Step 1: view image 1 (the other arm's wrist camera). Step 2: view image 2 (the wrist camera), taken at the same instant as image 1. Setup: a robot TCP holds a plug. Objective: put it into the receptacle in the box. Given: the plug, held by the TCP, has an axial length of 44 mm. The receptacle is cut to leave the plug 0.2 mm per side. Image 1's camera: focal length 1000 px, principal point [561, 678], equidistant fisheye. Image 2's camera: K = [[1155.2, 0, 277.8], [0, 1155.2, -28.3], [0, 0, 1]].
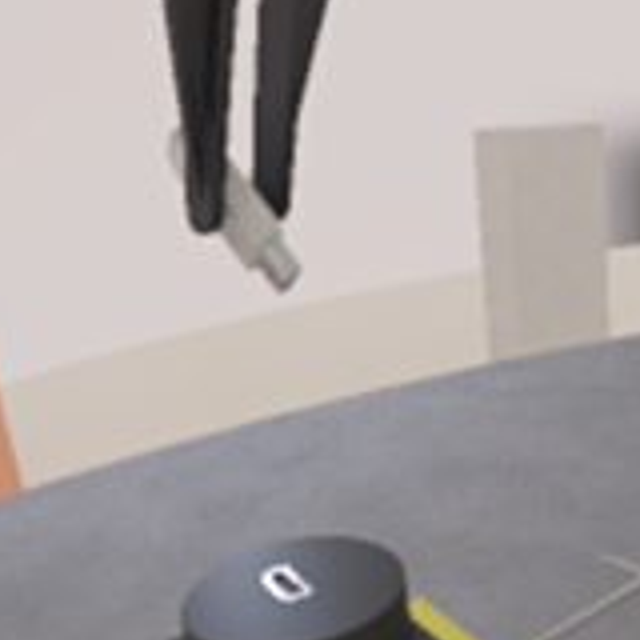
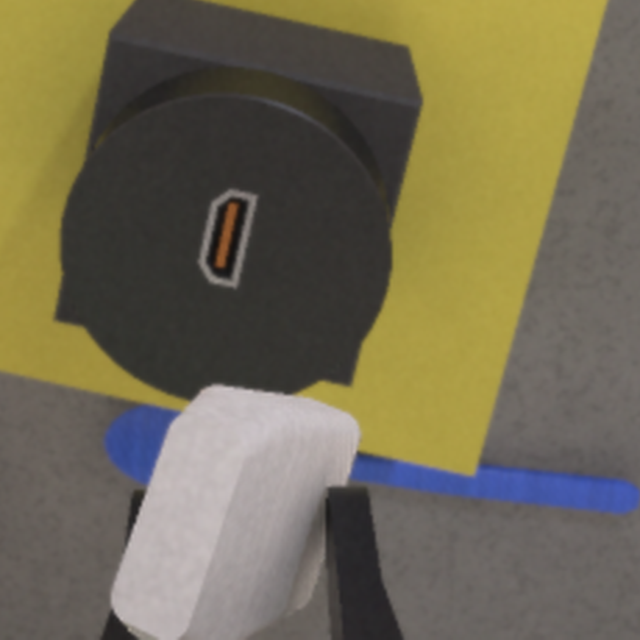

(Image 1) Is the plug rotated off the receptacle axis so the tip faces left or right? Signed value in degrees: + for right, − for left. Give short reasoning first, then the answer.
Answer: Tip at [289, 283]
30 mm back along its center line: [212, 182]
If it were straight, that would be at [273, 150]
The difference has a component of 63.9 px left
At about 4.61 px/mm, that's 63.9 / 4.61 = 13.9 mm
Its rear end leans asin(13.9 / 30) = 28° that way, so its tip points right
Final answer: +28

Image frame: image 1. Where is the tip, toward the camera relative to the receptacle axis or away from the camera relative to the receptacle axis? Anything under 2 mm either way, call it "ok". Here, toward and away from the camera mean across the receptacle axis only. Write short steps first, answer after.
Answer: Image 1: tip at [289, 283], receptacle at [284, 583]
Image 2: tip at [320, 496], receptacle at [226, 237]
Let g be the gap along the axis, d the offset away from image 1's camera, and s the offset to the right in image 1
s ≈ 12.7 mm
In image 1 it looks 65.0 mm out along the axis: 0.89 g + 0.46 d - 0.01 s = 65.0
In image 2 it looks 23.4 mm out along the axis: 0.41 g - 0.86 d + 0.3 s = 23.4
Solving: g = 68.2 mm, d = 9.7 mm
Final answer: away

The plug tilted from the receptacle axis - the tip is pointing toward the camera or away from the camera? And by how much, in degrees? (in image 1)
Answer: 22 degrees toward

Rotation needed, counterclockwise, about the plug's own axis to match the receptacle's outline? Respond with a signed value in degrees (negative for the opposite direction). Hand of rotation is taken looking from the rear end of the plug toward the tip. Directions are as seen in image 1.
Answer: +3
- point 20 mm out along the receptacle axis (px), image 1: [269, 507]
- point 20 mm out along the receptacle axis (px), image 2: [213, 294]
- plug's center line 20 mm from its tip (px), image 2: [269, 506]
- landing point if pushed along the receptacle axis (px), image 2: [324, 229]
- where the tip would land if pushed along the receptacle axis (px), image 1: [332, 555]

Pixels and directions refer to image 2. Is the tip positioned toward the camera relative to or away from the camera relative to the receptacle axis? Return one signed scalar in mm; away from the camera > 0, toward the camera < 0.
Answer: -3.5

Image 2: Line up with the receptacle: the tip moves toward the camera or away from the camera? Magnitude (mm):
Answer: 3.5 mm away
